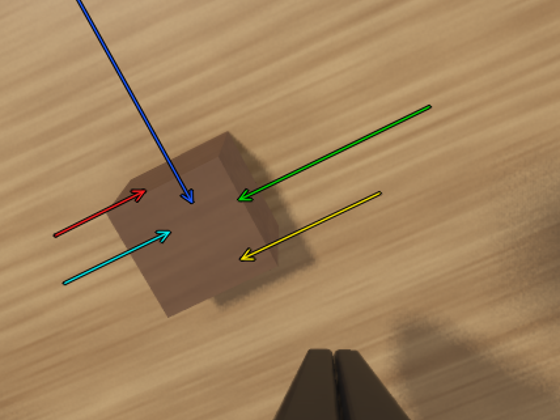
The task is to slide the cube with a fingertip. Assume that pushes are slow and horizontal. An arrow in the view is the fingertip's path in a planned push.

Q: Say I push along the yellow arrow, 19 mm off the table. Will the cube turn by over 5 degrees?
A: Yes
